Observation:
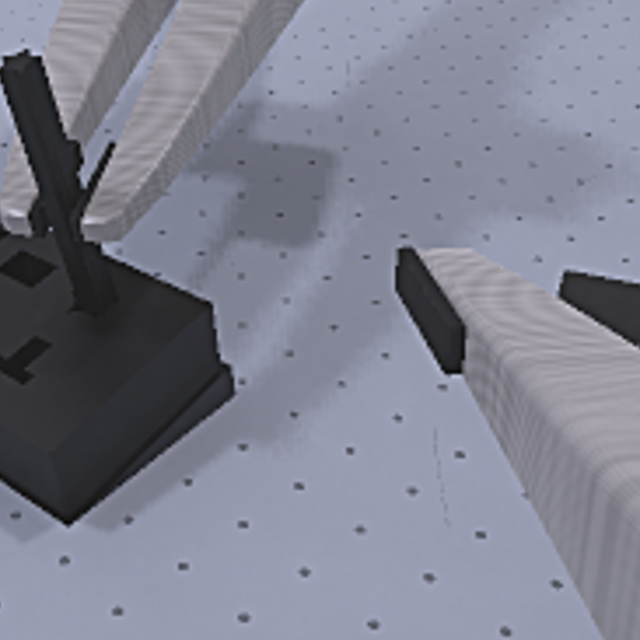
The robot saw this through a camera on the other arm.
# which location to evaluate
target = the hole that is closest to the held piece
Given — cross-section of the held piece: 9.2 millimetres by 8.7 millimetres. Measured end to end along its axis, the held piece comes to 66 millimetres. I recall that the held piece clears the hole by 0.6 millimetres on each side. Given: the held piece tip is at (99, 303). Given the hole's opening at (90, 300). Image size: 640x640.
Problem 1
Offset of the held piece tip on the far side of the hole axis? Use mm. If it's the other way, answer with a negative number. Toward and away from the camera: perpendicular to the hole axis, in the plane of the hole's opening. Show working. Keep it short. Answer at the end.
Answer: Tip at (99, 303), hole at (90, 300)
Gap along the axis ≈ 0.5 mm
Pushed straight in, it lands at (99, 304)
Its miss has a component of 6.2 px toward the camera
Scale that way ≈ 2.77 px/mm
Offset = 6.2 / 2.77 = 2.2 mm
Answer: -2.2
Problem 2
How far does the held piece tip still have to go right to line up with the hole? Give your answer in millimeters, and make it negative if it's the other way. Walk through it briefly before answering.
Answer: Tip at (99, 303), hole at (90, 300)
Gap along the axis ≈ 0.5 mm
Pushed straight in, it lands at (99, 304)
Its miss has a component of 7.6 px right
Scale that way ≈ 4.26 px/mm
Offset = 7.6 / 4.26 = 1.8 mm
Answer: -1.8
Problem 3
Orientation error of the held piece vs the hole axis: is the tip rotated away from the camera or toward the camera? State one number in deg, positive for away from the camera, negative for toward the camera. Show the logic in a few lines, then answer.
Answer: If it were straight, the held piece would be seen about 49° from end-on
It's seen about 49° from end-on
Its rear end leans 49 - 49 = 0°
Answer: 0
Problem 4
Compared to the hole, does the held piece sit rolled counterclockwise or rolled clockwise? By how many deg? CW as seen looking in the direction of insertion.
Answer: Hard to tell from this view: probably between 21° clockwise and 12° counterclockwise. A closer look or another angle would help.
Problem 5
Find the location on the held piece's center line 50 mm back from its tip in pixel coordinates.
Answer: (40, 128)
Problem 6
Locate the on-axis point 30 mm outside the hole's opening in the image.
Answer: (67, 198)
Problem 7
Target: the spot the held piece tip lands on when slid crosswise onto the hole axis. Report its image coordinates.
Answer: (90, 299)
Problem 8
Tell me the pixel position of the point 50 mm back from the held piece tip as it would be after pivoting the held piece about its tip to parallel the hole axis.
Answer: (58, 122)
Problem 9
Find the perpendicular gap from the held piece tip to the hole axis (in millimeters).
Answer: 2.9 mm
